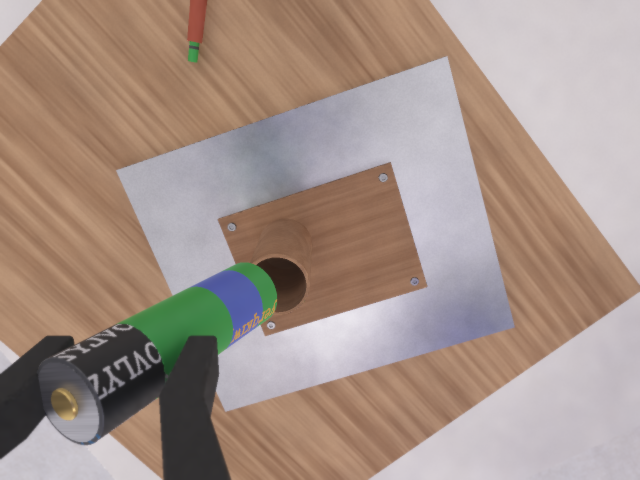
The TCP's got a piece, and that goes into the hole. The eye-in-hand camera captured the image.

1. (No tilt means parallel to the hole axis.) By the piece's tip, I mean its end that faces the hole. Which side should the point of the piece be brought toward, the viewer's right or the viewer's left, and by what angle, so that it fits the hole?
The viewer's left, 26°
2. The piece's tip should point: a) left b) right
a
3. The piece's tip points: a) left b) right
b
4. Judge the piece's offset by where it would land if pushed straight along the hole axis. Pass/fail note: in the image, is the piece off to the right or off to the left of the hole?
Off to the left
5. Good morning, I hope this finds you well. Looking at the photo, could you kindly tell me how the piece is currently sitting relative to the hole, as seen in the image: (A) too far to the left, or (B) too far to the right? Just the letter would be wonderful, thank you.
A
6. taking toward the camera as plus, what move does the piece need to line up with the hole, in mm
-9 mm
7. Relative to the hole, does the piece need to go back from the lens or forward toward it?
Back from the lens, 9 mm.
